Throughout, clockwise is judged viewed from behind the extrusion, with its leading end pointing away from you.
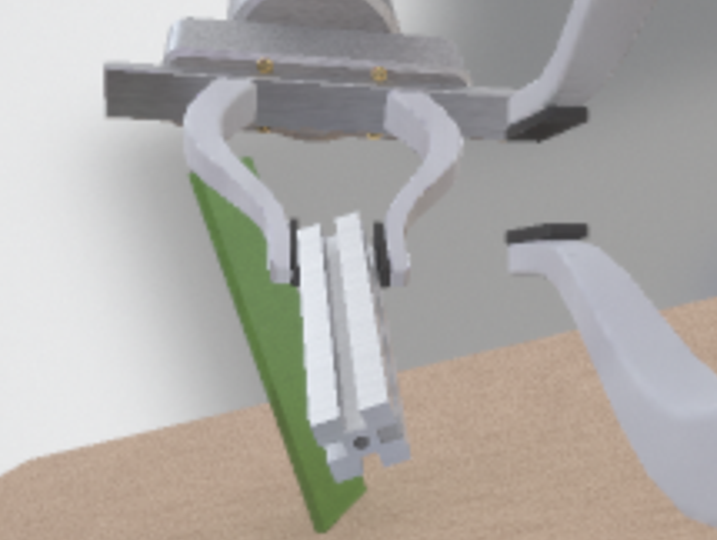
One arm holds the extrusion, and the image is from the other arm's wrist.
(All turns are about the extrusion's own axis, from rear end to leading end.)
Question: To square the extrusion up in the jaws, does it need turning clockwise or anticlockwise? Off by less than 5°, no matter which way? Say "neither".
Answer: Anticlockwise
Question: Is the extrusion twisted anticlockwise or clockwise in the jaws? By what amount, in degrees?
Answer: 23° clockwise
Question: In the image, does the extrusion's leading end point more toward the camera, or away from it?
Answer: Toward
